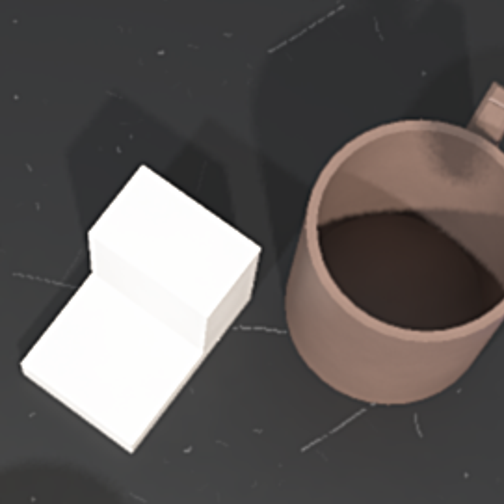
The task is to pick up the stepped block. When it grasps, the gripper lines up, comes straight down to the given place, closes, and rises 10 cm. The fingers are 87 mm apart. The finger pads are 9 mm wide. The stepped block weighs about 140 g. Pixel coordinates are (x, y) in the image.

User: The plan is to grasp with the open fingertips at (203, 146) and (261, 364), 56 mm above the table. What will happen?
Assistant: It slips out as the fingers close.
